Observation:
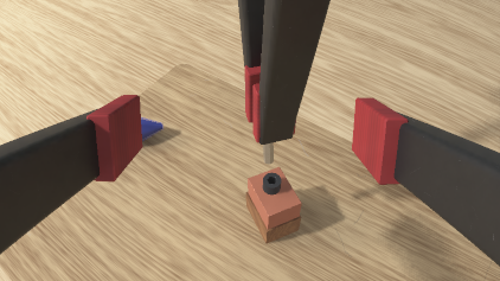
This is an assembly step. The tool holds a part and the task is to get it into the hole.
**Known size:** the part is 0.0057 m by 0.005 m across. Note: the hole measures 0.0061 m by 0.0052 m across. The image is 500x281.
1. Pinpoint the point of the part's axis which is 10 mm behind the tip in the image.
(268, 148)
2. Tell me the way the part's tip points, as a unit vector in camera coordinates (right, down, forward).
[0.06, 0.73, 0.68]
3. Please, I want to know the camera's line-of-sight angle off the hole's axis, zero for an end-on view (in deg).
35
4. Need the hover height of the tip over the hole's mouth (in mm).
21
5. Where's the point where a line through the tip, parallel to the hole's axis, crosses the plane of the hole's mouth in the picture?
(267, 181)
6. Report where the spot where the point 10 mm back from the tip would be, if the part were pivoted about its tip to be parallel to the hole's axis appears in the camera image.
(269, 150)
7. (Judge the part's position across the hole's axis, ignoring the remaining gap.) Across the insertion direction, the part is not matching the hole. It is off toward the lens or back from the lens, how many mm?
Toward the lens, 1 mm.
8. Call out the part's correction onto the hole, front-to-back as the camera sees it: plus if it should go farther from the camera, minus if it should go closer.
+1 mm
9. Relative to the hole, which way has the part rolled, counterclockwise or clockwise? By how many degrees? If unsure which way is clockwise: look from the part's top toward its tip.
Unclear from this view: probably between 31 deg clockwise and 5 deg counterclockwise. A closer look or another angle would help.
